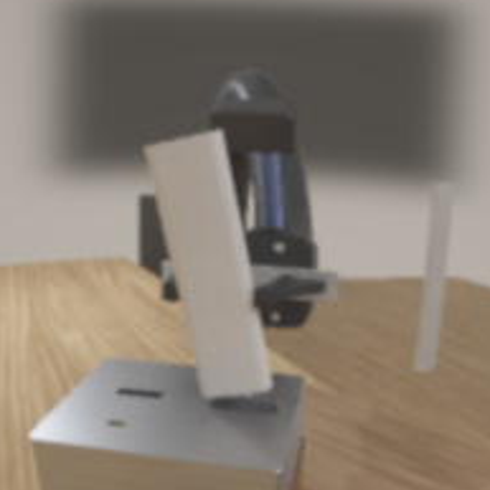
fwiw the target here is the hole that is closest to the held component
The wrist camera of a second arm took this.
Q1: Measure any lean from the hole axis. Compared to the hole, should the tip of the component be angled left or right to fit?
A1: Left.
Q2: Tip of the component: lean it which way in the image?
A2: Left
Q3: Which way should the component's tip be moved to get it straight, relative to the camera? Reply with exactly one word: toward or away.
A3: away
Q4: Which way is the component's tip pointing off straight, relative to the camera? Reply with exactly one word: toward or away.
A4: toward
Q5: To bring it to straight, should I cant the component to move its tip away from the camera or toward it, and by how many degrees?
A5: Tip away from the camera, 2°
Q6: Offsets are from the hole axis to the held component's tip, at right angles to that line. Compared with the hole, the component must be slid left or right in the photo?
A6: Right
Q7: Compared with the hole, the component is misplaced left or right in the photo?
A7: Left
